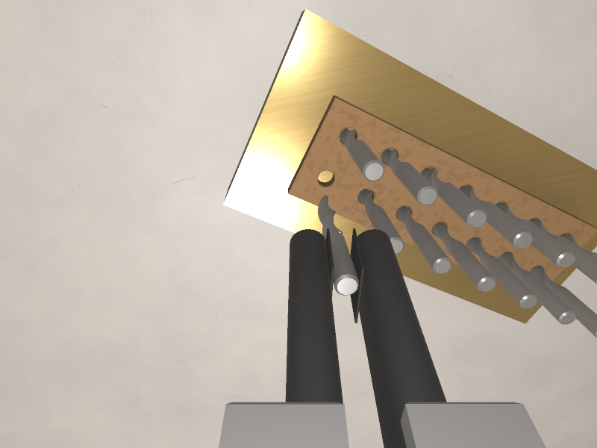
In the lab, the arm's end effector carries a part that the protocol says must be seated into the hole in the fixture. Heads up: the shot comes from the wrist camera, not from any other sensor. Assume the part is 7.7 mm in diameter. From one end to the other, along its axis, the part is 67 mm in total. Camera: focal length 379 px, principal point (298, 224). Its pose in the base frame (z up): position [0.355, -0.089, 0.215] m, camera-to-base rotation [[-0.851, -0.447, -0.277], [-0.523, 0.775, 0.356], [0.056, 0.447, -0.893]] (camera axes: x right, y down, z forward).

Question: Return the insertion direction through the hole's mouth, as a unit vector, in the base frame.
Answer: [0.00, 0.00, -1.00]
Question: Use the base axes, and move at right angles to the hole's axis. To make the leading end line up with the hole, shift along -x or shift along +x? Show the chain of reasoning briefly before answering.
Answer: Move right ≈ 4.6 mm, along [-0.64, -0.77, 0.00]
Move farther from the camera ≈ -5.4 mm, along [-0.77, 0.64, 0.00]
x: 4.6 × -0.64 + -5.4 × -0.77 = 1.2 mm
=> +x
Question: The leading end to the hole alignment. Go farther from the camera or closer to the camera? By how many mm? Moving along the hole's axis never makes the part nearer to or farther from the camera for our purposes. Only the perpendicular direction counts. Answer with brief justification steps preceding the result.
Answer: Leading end at (323, 202), hole at (326, 179)
Gap along the axis ≈ 13.3 mm
Pushed straight in, it lands at (320, 191)
Its miss has a component of 10.4 px farther from the camera
Scale that way ≈ 1.9 px/mm
Offset = 10.4 / 1.9 = 5.5 mm
=> Closer, 5.5 mm
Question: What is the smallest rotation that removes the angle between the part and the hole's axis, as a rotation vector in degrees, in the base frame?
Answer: [-1, -1, 0]
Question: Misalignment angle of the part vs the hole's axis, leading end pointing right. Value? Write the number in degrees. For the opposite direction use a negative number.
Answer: 0
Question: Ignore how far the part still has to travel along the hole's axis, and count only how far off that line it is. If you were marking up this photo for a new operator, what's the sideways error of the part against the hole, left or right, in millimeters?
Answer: Left, 4.6 mm
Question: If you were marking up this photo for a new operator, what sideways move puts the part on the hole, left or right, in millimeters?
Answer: Right, 4.6 mm
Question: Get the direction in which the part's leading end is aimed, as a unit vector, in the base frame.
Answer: [-0.02, 0.01, -1.00]
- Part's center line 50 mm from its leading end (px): (339, 258)
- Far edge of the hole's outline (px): (328, 186)
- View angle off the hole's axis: 21°
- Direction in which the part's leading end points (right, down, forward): [-0.05, -0.43, 0.90]
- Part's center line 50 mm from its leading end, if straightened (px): (340, 260)
